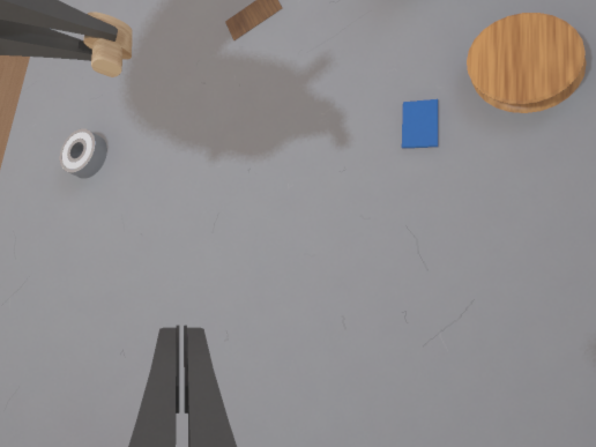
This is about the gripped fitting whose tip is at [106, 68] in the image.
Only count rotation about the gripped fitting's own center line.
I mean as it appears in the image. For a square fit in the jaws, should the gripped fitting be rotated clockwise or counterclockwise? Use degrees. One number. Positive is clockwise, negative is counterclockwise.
-9

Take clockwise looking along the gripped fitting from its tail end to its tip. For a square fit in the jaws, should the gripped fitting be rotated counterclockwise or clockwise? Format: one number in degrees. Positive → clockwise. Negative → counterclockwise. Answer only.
9

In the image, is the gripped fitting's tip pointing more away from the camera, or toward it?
Toward
